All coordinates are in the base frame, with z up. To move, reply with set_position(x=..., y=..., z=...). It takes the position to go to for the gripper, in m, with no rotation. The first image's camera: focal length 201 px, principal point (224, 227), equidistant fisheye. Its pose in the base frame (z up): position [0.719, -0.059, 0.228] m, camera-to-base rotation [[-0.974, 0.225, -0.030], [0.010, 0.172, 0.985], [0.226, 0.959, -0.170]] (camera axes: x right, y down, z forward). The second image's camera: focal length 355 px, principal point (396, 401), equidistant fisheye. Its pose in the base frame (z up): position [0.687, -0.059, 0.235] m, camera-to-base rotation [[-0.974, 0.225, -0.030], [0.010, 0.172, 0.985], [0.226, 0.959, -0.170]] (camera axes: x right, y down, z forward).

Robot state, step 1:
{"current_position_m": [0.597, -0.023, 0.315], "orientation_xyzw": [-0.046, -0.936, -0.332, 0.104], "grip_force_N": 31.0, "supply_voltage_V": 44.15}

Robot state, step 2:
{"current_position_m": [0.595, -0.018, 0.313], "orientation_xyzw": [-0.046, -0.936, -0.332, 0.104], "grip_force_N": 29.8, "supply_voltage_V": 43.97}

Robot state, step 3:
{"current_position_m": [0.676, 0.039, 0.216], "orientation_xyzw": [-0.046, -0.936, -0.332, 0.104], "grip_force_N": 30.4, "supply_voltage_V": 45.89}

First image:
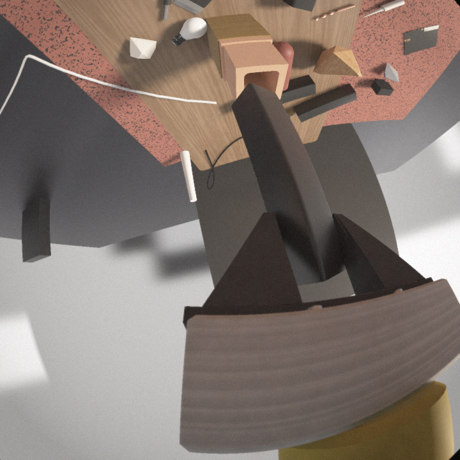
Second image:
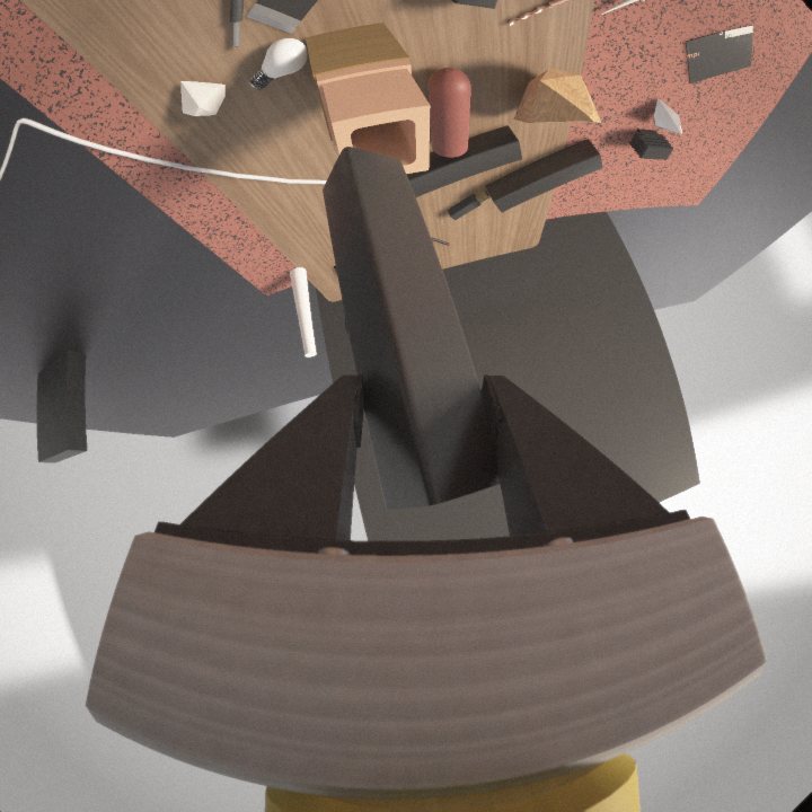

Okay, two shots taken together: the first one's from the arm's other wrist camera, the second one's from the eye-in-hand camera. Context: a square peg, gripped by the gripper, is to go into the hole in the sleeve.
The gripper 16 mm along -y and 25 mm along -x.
set_position(x=0.651, y=0.023, z=0.216)

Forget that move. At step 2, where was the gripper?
[0.595, -0.018, 0.313]

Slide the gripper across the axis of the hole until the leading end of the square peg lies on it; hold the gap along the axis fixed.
set_position(x=0.662, y=0.046, z=0.216)
